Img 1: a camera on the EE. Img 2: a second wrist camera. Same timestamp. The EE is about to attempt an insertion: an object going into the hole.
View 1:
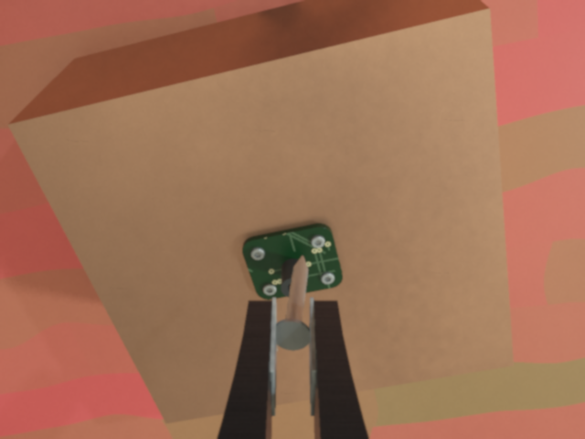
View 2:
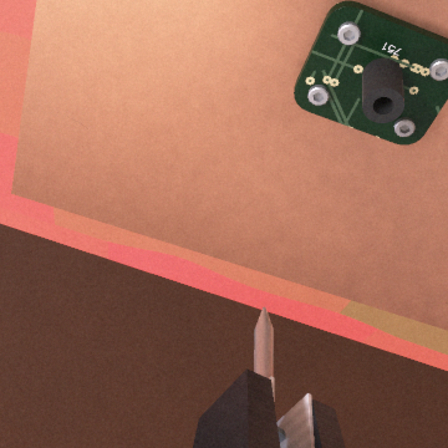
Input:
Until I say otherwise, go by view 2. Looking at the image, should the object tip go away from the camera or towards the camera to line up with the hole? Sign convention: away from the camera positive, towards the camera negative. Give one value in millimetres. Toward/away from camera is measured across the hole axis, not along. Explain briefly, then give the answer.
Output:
View 2: tip at (264, 307), hole at (383, 105)
View 1: tip at (302, 256), hole at (293, 288)
Let g be the gap along the axis, d the offset away from view 2's camera, and s the offset to the right in view 2
s ≈ -22.9 mm
In view 2 it looks 39.9 mm out along the axis: 0.56 g + 0.82 d + 0.1 s = 39.9
In view 1 it looks -8.4 mm out along the axis: 0.62 g - 0.64 d + 0.45 s = -8.4
Solving: g = 33.0 mm, d = 28.9 mm
Final answer: -28.9
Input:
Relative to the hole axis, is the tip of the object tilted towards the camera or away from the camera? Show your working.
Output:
Tip at (264, 307)
10 mm back along its center line: (263, 346)
If it were straight, that would be at (260, 344)
The difference has a component of 1.7 px away from the camera
At about 2.98 px/mm, that's 1.7 / 2.98 = 0.6 mm
Its back end leans asin(0.6 / 10) = 3° that way, so its tip points towards the camera
Final answer: Towards
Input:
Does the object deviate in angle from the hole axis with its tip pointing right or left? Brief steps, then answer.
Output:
Tip at (264, 307)
10 mm back along its center line: (263, 346)
If it were straight, that would be at (260, 344)
The difference has a component of 3.7 px right
At about 4.88 px/mm, that's 3.7 / 4.88 = 0.8 mm
Its back end leans asin(0.8 / 10) = 5° that way, so its tip points left
Final answer: Left
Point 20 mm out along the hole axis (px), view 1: (293, 327)
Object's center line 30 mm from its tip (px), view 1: (291, 333)
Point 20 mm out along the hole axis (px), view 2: (385, 165)
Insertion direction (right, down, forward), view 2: [0.09, -0.75, 0.66]
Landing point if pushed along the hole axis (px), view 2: (276, 204)
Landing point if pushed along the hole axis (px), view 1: (301, 195)
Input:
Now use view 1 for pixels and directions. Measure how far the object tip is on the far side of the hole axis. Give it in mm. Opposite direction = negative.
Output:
-36.7
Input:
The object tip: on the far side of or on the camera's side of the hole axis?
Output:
Camera's side
